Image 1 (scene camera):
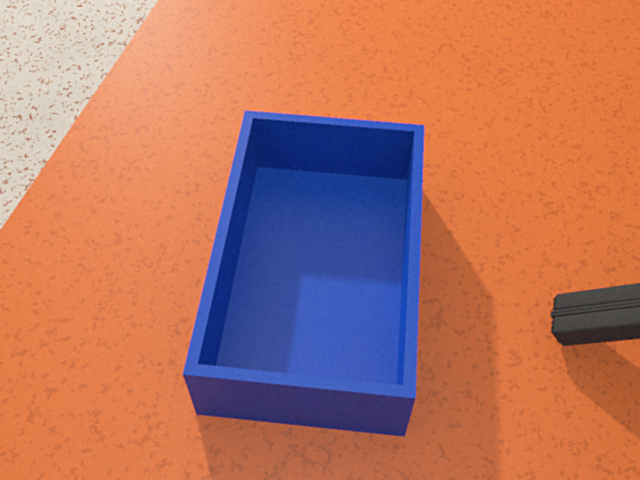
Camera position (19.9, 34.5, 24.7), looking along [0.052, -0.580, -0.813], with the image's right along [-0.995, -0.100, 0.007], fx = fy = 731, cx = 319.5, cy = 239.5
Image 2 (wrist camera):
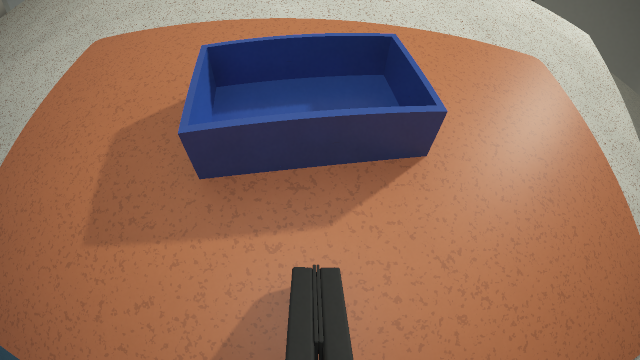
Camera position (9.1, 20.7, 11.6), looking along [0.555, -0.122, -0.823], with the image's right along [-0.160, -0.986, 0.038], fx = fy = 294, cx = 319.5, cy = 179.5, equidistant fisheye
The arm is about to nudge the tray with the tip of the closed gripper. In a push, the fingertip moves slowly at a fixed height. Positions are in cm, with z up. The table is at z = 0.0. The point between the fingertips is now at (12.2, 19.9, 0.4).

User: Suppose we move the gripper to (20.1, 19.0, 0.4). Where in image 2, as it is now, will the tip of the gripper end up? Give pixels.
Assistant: (310, 125)

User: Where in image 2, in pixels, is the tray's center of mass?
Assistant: (308, 99)

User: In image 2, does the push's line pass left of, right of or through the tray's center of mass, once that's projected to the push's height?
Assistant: Through it

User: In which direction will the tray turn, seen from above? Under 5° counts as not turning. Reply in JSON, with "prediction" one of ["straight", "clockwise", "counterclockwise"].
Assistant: {"prediction": "straight"}
